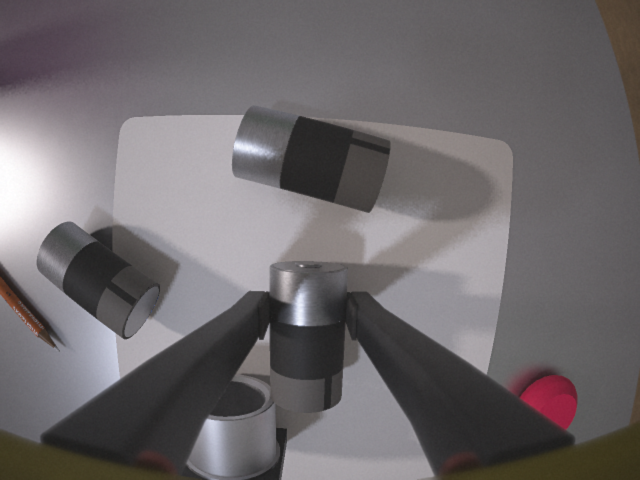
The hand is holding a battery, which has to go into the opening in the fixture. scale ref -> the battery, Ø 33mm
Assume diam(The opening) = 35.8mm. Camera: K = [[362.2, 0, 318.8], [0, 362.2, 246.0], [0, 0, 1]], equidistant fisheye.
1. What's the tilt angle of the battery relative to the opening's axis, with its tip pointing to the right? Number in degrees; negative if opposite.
+0.8
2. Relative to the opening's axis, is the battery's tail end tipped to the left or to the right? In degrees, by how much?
0.8° left
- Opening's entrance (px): [227, 394]
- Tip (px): [306, 395]
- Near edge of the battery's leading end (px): [310, 413]
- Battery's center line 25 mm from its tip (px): [307, 346]
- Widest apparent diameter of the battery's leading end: 71 px
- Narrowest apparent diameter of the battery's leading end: 34 px
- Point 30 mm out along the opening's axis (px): [224, 334]
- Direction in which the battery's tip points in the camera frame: [-0.03, 0.99, 0.10]
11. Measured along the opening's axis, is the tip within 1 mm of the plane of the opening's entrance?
Yes
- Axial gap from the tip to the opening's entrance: 0 mm
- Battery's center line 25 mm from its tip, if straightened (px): [307, 346]
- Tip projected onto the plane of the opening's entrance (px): [306, 395]
